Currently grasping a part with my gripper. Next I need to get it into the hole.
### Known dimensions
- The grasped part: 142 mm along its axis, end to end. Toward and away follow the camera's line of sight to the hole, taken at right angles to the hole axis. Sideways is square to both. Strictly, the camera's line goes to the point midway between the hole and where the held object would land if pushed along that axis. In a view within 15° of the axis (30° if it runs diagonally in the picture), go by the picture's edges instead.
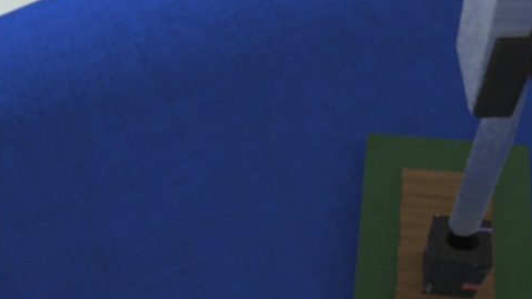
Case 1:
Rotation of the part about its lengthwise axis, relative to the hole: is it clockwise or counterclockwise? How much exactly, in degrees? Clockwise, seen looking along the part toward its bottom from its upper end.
clockwise, 1°

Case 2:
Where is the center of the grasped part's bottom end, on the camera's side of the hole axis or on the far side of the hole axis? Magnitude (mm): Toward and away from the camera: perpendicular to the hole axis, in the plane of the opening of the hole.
camera's side, 3.2 mm

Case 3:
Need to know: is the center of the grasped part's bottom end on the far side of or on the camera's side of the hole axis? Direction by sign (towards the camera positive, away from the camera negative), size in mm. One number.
+3.2

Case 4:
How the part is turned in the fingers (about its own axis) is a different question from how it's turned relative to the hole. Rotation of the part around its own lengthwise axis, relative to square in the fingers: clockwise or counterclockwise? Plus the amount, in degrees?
clockwise, 9°

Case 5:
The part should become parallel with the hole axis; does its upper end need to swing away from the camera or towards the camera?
towards

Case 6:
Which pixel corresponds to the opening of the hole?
(462, 239)

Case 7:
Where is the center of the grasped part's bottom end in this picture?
(461, 230)

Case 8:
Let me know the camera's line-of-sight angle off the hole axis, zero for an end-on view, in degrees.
19°

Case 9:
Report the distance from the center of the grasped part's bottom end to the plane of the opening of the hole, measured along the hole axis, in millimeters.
16.2 mm

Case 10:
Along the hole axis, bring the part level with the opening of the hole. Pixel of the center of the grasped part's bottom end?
(455, 245)

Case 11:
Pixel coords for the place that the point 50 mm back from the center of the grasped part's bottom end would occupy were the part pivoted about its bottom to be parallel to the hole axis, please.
(487, 169)
